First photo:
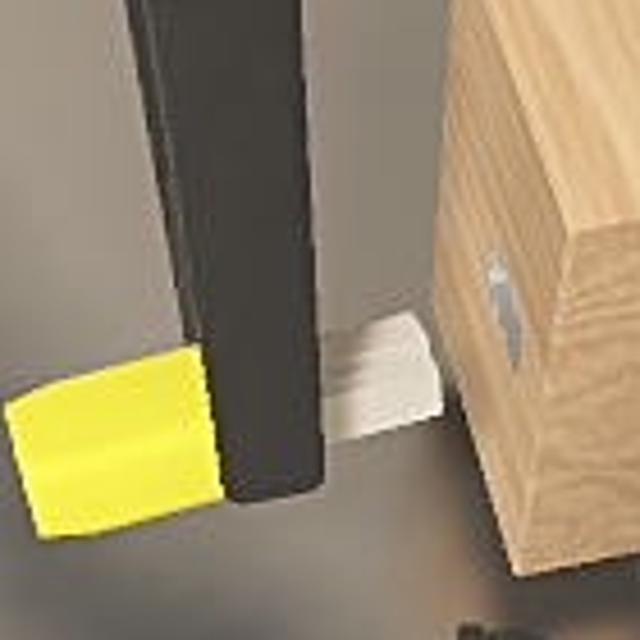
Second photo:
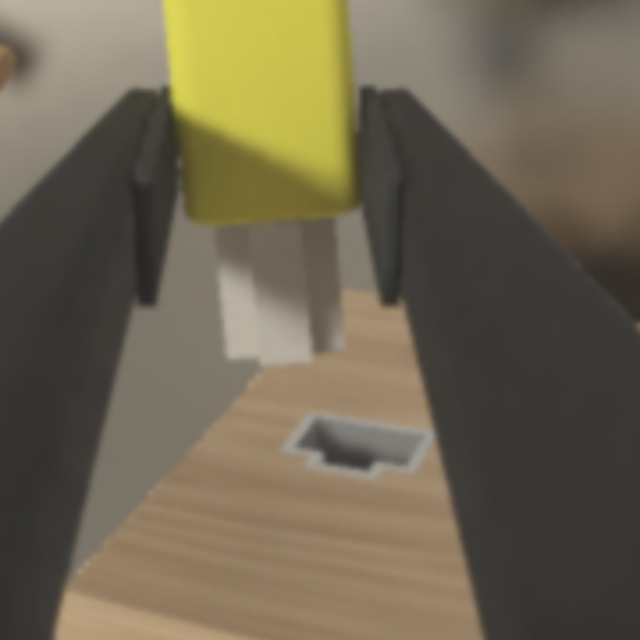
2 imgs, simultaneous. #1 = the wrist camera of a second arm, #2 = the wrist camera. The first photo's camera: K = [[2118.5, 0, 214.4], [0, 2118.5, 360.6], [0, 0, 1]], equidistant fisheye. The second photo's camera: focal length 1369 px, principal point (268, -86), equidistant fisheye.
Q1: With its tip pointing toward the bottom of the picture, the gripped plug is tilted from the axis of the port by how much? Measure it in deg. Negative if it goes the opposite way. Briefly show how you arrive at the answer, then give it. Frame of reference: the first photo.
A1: Tip at (425, 362)
30 mm back along its center line: (174, 430)
If it were straight, that would be at (169, 410)
The difference has a component of 19.7 px toward the bottom of the picture
At about 8.81 px/mm, that's 19.7 / 8.81 = 2.2 mm
Its rear end leans asin(2.2 / 30) = 4° that way, so its tip points toward the top of the picture
Answer: -4
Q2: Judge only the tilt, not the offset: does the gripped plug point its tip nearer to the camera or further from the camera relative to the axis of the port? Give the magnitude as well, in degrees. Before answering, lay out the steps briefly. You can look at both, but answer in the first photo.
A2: If it were straight, the gripped plug would be seen about 80° from end-on
It's seen about 78° from end-on
Its rear end leans 80 - 78 = 2° nearer to the camera, so its tip points further from the camera
Answer: 2 degrees further
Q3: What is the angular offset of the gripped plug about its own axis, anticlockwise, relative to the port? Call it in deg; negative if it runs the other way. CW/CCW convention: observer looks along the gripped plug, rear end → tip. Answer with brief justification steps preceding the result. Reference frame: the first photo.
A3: Across its tip, its midline runs from (422, 331) to (428, 392)
Matched to the port, that would run from (426, 341) to (423, 382)
So it's rolled about 21° anticlockwise
Answer: +21
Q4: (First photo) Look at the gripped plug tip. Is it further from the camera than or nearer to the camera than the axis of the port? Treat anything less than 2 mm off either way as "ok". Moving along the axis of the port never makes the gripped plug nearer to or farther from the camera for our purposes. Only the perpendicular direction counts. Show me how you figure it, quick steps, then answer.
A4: The first photo: tip at (425, 362), port at (503, 307)
The second photo: tip at (285, 343), port at (360, 441)
Let g be the gap along the axis, d the offset away from the first photo's camera, and s the offset downward in the first photo
s ≈ 4.6 mm
In the first photo it looks 10.0 mm out along the axis: 0.98 g + 0.21 d = 10.0
In the second photo it looks -7.7 mm across the axis (right is positive): 0.76 d - 0.65 s = -7.7
Solving: g = 11.5 mm, d = -6.2 mm
Answer: Nearer
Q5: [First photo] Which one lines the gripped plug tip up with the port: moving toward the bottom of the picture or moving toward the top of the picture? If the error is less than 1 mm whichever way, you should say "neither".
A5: Up
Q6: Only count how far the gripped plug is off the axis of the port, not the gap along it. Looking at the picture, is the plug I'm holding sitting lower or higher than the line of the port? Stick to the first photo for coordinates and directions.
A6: lower
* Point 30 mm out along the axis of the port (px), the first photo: (256, 353)
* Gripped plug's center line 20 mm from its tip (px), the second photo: (269, 154)
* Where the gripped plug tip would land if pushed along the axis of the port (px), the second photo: (285, 442)
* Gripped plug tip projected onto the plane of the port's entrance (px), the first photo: (521, 343)
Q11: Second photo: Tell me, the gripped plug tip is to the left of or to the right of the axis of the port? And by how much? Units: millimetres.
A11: 7.7 mm left
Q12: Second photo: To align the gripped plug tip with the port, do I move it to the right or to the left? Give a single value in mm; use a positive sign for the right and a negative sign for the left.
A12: +7.7
